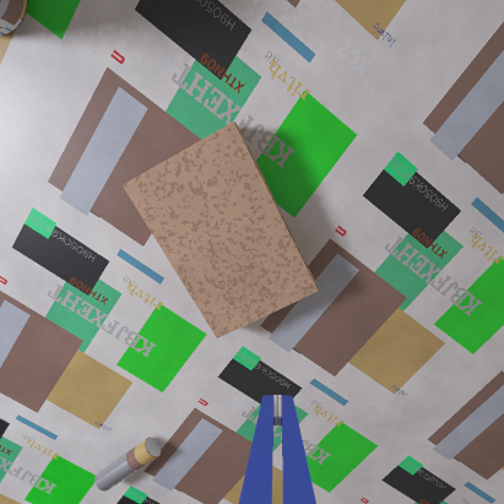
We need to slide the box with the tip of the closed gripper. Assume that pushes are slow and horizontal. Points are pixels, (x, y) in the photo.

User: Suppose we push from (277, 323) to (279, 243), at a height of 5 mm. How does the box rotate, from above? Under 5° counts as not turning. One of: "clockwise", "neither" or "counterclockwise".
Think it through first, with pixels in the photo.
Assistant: In the photo, it goes mostly up.
The center of mass is at (227, 236).
The push's line passes right of the center of mass.
Pushing up, right of the center of mass, turns it counterclockwise.
Answer: counterclockwise
